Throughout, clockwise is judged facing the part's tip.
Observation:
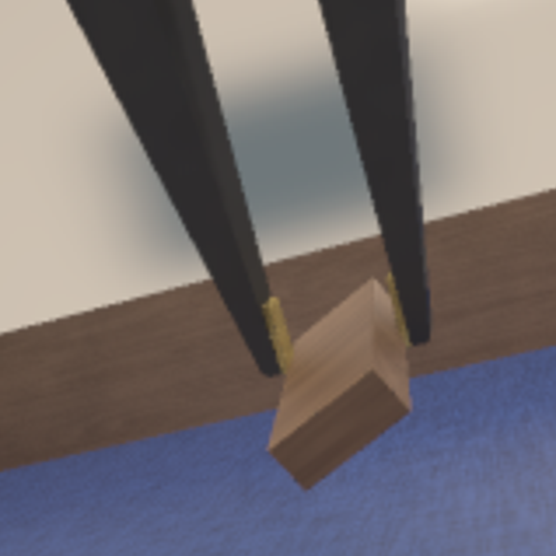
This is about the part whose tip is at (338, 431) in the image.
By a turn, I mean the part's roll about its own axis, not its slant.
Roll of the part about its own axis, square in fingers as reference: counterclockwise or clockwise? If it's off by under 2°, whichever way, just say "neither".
Counterclockwise
